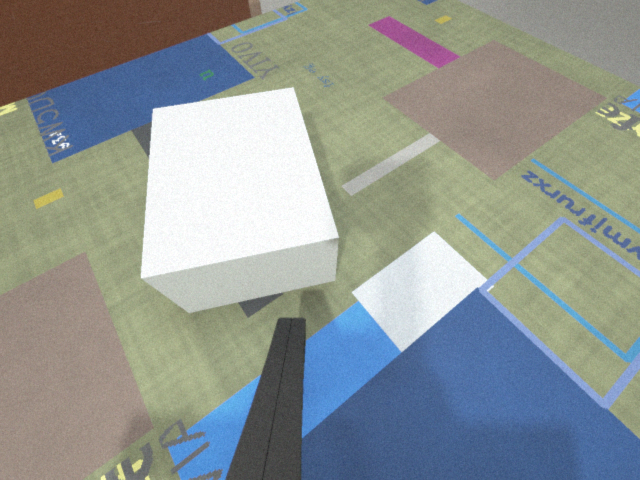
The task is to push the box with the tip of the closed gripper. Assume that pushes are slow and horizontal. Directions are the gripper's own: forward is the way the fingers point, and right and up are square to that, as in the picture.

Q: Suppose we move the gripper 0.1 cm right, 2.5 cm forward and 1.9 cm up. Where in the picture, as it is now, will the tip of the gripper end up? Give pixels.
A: (302, 236)

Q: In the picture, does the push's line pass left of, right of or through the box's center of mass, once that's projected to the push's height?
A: Right of it

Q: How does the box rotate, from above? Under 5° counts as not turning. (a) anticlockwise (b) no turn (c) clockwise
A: a
